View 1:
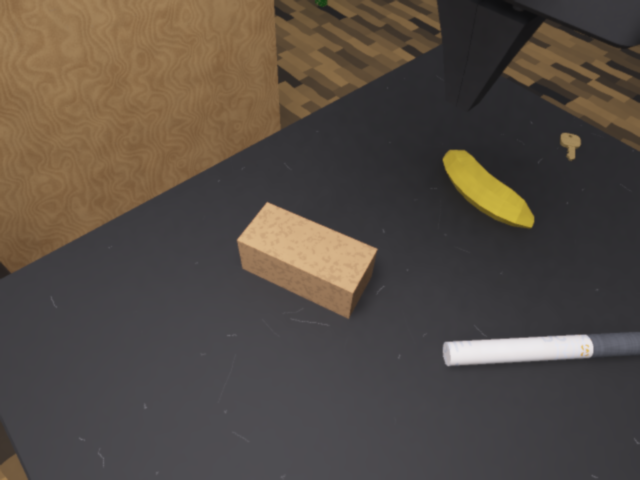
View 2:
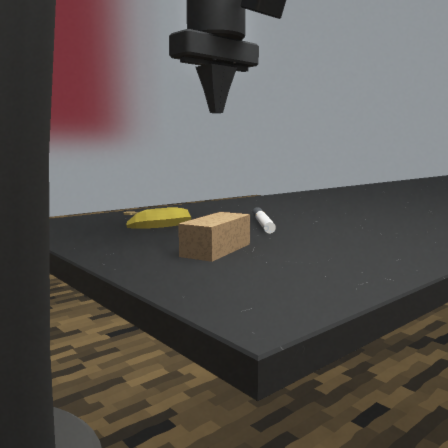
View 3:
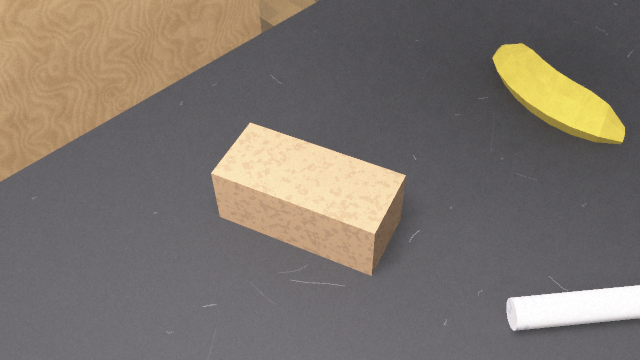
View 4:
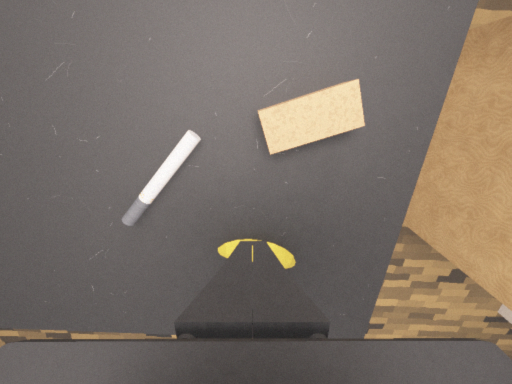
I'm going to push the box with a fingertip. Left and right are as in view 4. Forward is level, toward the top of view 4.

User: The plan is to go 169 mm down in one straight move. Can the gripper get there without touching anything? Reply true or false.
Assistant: false
